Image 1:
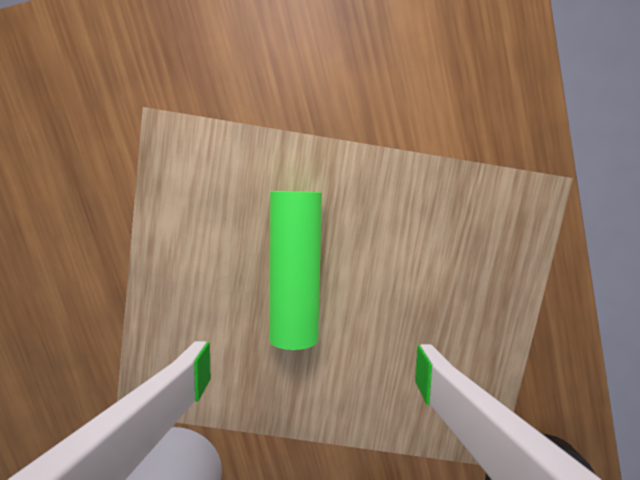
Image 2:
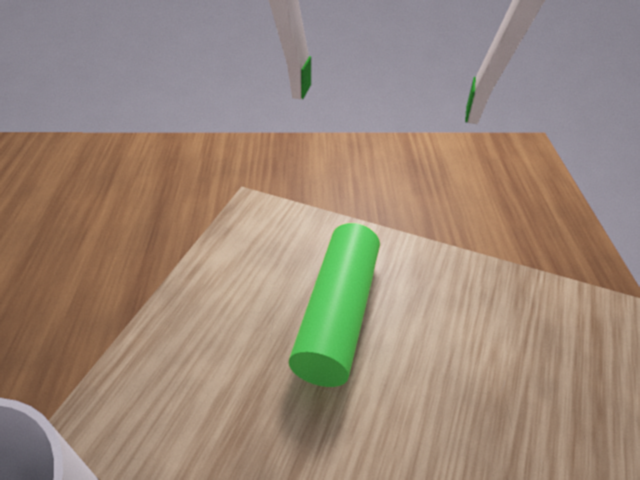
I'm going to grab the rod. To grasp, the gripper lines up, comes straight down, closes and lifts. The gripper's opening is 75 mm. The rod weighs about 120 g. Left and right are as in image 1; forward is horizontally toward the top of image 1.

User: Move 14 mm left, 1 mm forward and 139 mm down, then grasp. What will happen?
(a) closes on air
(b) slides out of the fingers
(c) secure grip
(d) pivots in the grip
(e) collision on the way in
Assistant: b

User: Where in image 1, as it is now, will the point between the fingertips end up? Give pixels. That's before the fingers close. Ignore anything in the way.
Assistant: (295, 271)

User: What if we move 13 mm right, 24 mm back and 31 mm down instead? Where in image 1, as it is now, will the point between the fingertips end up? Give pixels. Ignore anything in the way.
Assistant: (342, 379)

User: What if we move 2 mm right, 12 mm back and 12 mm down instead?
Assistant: (318, 376)

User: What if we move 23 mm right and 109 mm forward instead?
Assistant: (384, 43)
